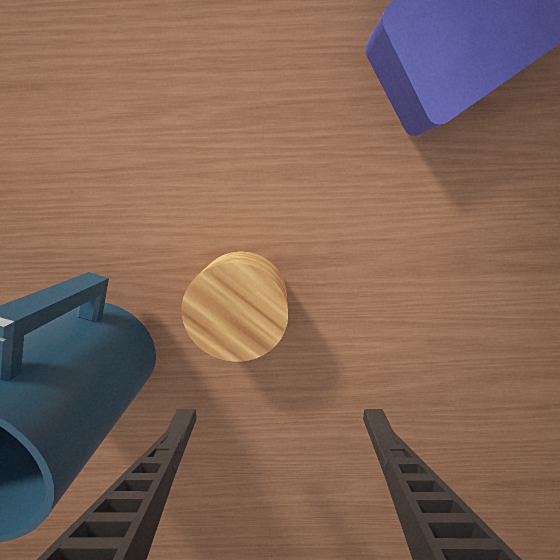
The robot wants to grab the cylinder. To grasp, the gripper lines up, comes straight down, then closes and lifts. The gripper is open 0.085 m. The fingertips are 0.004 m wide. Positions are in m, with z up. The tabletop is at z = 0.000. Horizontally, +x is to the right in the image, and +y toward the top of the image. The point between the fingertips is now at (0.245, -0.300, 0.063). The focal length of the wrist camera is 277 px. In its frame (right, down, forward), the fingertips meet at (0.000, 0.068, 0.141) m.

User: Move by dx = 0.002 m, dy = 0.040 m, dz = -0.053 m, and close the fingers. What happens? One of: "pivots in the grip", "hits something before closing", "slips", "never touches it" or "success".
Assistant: hits something before closing

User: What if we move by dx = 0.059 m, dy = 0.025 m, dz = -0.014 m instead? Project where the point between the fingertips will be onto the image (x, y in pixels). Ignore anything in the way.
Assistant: (391, 356)

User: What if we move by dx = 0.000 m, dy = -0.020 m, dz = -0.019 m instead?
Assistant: (279, 419)

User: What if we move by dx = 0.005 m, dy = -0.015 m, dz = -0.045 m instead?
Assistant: (286, 383)

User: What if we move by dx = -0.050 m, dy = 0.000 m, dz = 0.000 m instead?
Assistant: (181, 414)

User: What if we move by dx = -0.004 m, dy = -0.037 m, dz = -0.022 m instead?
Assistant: (274, 435)

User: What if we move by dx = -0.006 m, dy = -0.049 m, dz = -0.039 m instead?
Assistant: (271, 431)

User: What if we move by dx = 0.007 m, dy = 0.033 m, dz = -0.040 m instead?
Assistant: (291, 320)
